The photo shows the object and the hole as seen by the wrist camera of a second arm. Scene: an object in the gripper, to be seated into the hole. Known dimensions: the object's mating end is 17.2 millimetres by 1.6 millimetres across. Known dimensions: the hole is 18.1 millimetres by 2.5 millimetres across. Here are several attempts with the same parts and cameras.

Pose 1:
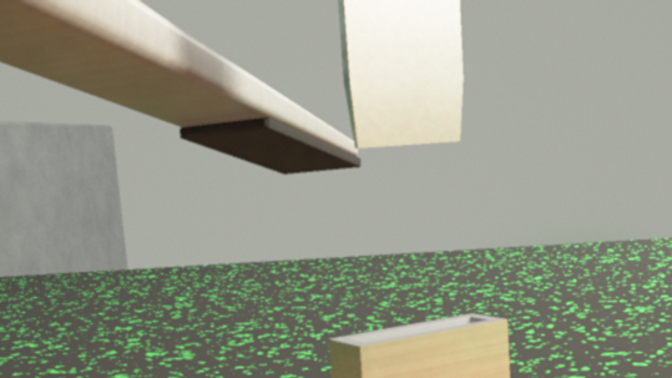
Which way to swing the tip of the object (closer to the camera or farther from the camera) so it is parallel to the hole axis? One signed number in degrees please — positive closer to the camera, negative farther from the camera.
0
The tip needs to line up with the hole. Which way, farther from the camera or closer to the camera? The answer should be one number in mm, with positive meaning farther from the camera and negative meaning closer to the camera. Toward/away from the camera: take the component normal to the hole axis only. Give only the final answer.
0
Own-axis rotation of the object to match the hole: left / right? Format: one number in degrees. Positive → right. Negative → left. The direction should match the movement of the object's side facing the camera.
0
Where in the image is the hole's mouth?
(419, 328)
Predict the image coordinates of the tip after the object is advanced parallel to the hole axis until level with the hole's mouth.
(419, 328)

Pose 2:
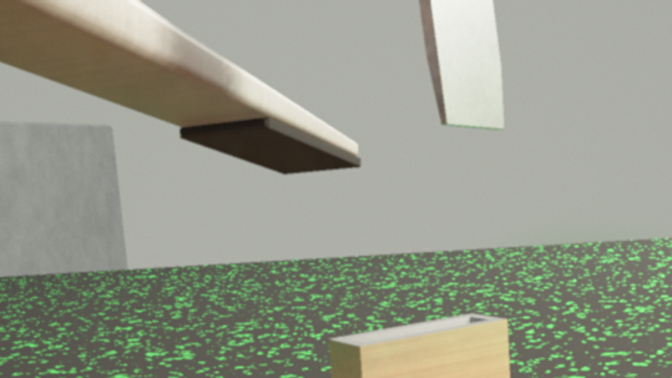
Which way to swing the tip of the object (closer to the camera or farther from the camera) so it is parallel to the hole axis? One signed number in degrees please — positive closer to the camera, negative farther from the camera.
-6
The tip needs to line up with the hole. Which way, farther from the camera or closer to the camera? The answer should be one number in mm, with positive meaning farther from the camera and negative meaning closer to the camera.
+5
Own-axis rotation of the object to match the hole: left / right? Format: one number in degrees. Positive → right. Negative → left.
-26
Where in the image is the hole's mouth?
(419, 328)
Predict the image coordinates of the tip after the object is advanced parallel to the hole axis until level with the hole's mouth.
(484, 331)

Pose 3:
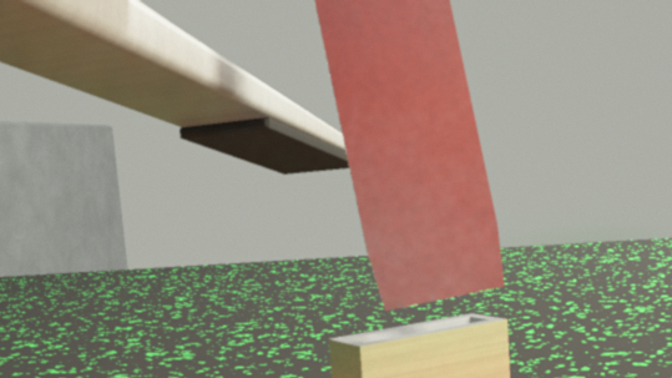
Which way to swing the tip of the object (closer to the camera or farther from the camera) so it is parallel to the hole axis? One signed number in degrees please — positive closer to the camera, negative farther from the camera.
-11
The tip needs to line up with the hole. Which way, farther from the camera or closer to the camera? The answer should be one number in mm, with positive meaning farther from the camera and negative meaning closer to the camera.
+2
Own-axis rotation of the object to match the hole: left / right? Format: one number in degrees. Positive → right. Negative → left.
+29
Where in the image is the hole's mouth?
(419, 328)
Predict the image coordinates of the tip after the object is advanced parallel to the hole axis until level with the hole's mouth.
(446, 329)

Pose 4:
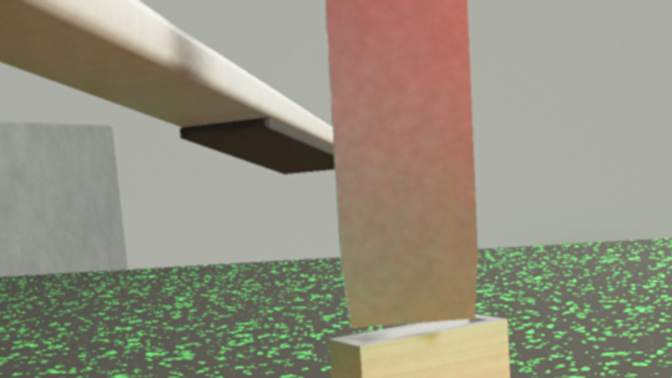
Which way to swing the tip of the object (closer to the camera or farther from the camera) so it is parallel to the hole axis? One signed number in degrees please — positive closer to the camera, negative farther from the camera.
-2
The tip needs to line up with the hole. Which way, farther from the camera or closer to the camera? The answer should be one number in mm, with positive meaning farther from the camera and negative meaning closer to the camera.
+6
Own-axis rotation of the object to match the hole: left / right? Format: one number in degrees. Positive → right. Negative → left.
+25
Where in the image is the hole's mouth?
(419, 328)
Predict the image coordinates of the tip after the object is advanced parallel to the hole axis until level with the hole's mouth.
(413, 337)

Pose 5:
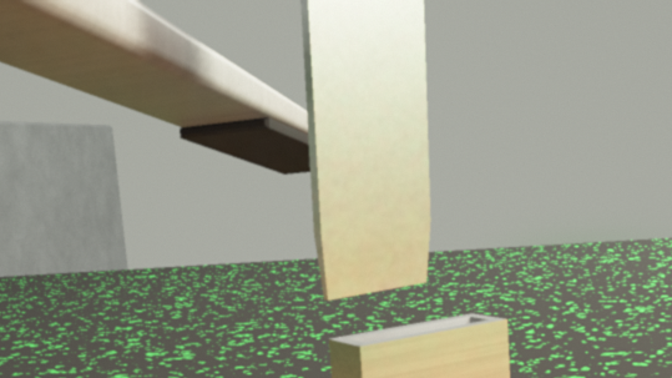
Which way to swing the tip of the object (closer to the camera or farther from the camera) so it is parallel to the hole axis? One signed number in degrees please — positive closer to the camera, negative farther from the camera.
+2
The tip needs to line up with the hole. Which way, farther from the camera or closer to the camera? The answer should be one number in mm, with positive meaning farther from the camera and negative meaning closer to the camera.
+5
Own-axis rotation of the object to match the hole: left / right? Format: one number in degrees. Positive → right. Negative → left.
-5
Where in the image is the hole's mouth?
(419, 328)
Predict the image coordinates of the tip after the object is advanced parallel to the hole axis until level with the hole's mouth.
(380, 338)

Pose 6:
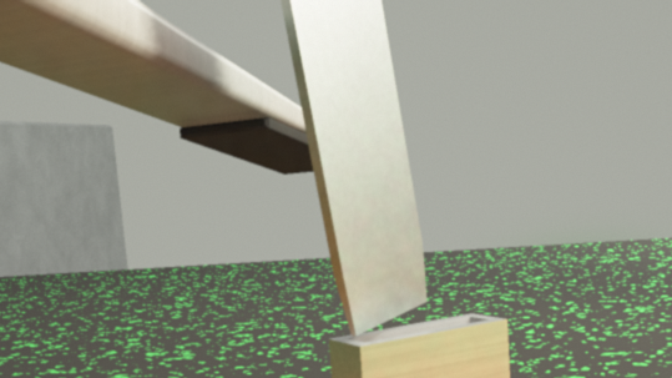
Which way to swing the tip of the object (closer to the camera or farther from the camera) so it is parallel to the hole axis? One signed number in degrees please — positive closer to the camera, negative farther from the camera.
+4
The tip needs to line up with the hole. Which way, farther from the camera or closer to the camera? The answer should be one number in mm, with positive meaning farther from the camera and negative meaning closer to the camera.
-1
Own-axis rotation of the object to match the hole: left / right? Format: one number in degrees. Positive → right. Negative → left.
-19
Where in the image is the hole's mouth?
(419, 328)
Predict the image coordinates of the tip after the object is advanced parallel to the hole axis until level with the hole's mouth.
(391, 329)

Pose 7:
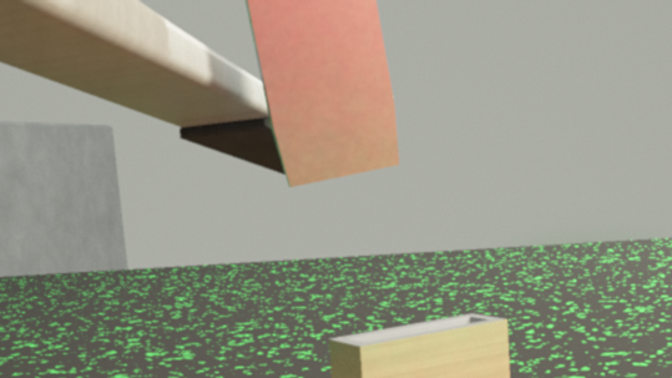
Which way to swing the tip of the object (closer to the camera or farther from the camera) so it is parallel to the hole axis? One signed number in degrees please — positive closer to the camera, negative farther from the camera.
+2
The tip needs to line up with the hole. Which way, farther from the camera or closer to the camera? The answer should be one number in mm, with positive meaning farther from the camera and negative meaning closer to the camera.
-9
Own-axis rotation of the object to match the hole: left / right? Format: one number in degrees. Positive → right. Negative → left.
+15
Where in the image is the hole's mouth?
(419, 328)
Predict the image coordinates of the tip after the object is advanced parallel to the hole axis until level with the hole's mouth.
(355, 321)

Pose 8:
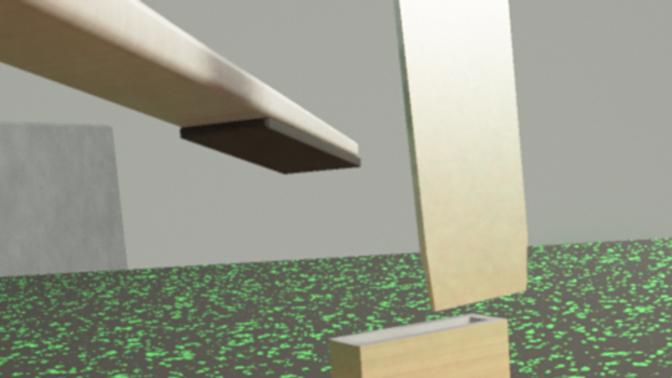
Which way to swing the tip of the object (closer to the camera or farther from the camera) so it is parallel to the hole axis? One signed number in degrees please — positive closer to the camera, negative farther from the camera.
+1
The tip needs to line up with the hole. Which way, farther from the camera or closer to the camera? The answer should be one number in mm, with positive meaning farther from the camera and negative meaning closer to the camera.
-6
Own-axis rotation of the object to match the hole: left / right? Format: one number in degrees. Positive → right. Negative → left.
0
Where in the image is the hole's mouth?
(419, 328)
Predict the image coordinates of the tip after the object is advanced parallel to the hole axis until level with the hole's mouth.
(481, 317)
